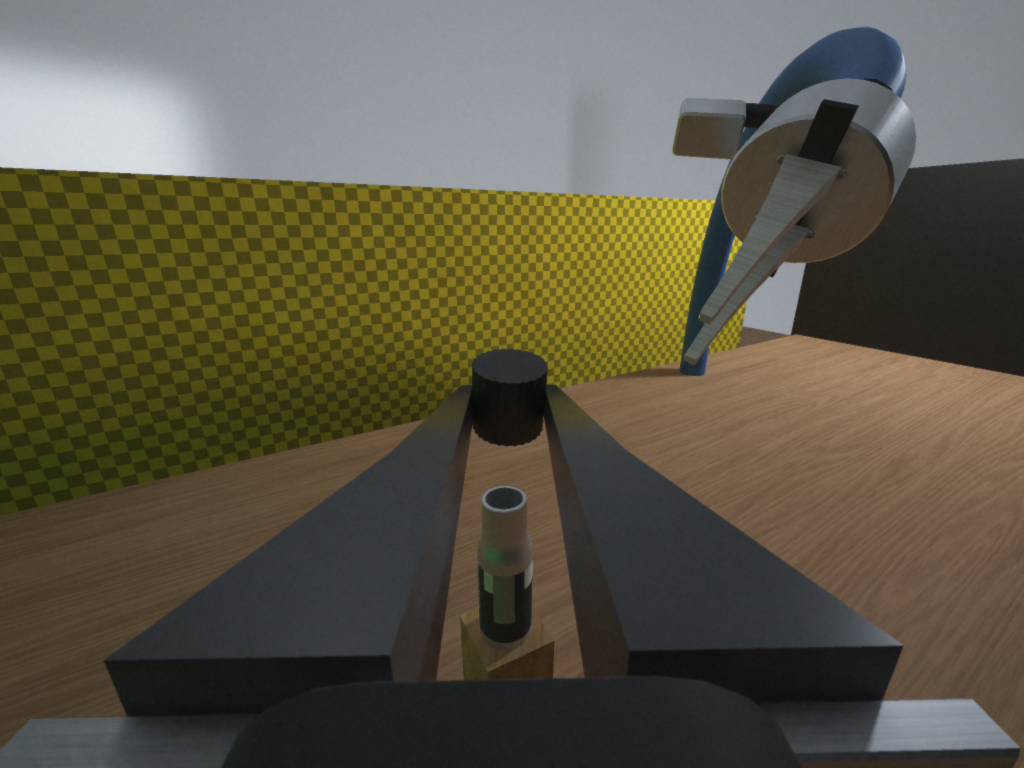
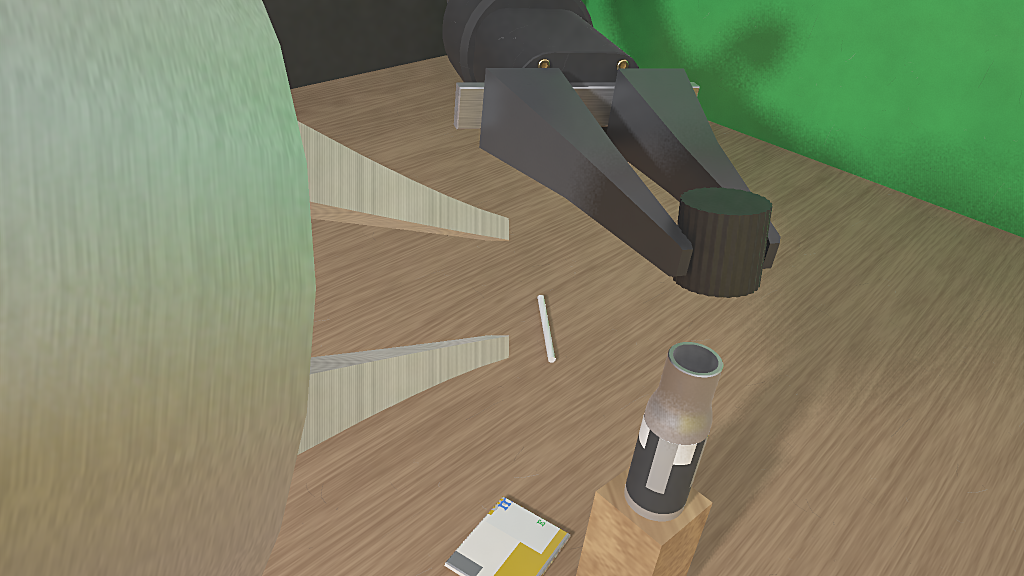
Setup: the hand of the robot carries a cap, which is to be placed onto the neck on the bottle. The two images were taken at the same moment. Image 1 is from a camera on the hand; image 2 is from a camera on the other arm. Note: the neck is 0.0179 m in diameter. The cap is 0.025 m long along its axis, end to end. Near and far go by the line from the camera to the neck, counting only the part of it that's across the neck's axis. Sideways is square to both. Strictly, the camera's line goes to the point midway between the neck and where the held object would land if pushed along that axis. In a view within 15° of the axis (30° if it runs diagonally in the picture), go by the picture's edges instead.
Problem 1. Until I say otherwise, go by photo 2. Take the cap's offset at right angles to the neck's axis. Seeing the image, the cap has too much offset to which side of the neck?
The left
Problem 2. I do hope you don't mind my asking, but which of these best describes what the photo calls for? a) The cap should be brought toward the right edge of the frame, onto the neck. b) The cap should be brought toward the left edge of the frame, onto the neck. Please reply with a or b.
a
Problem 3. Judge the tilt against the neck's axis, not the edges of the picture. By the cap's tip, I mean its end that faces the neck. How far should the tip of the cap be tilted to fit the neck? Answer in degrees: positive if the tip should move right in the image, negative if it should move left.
-8°
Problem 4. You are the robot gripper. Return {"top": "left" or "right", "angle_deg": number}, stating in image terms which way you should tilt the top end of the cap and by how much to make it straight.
{"top": "right", "angle_deg": 8}
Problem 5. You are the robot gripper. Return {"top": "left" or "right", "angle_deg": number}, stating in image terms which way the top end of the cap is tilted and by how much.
{"top": "left", "angle_deg": 8}
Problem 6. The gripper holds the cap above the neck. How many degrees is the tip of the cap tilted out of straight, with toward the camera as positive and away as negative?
+7°
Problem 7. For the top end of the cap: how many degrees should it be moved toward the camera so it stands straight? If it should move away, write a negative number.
+7°
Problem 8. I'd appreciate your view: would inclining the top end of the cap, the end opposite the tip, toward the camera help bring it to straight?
Yes
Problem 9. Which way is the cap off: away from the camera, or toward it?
toward
